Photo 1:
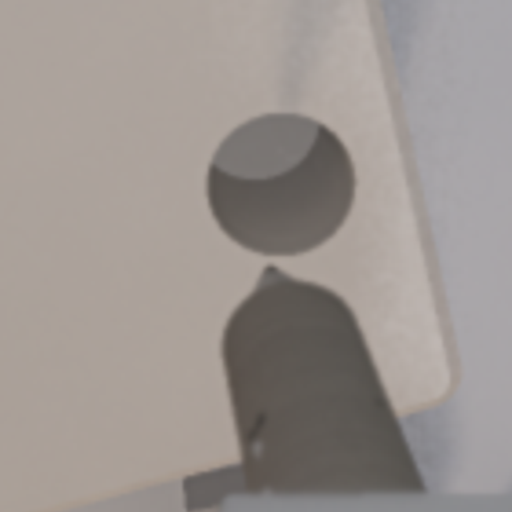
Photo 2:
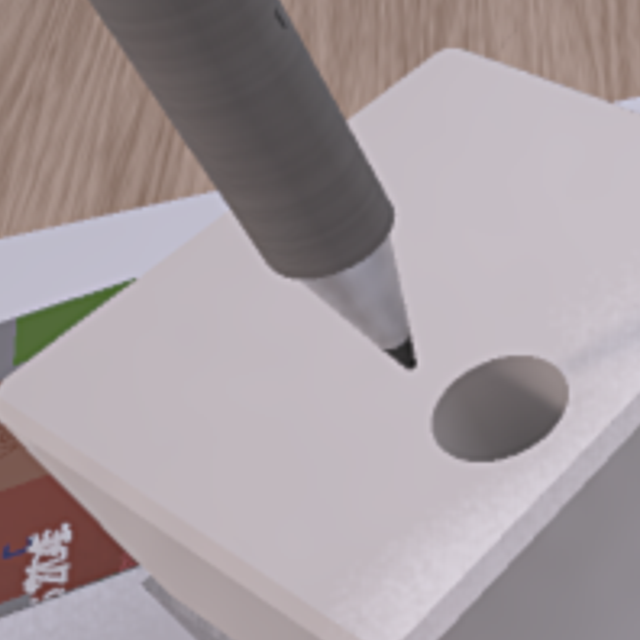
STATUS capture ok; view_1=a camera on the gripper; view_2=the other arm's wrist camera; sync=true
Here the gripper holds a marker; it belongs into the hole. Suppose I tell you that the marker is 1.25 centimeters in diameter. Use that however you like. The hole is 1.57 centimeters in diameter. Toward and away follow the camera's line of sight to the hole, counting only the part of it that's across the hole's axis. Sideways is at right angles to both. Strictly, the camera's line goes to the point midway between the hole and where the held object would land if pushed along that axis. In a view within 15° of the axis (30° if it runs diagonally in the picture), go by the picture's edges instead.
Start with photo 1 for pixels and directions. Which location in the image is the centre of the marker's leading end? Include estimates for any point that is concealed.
(269, 270)

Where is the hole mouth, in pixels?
(281, 185)

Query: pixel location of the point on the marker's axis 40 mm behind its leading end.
(322, 448)

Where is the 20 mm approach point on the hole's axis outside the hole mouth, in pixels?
(304, 246)

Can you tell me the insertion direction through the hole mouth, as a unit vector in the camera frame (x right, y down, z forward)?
[-0.21, -0.39, 0.90]

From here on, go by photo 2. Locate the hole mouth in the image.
(500, 407)

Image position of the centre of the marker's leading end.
(411, 366)

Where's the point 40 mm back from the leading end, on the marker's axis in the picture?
(220, 53)

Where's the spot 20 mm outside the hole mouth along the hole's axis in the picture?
(434, 281)

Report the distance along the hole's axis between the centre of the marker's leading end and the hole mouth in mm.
10.1 mm

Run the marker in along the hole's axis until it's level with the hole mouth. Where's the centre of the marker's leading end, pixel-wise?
(446, 425)

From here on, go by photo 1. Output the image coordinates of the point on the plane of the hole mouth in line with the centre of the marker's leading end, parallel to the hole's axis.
(260, 239)

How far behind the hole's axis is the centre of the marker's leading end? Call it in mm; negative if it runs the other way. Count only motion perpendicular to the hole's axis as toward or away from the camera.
4.8
